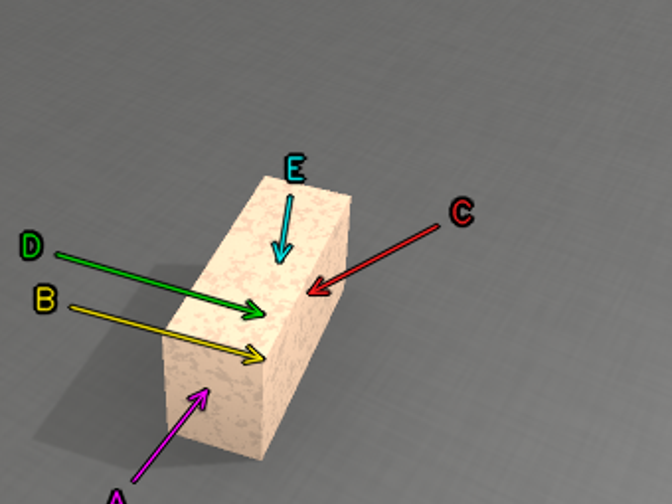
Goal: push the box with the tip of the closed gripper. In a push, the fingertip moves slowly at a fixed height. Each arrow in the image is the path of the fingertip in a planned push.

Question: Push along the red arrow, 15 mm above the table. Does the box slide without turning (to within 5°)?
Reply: No.
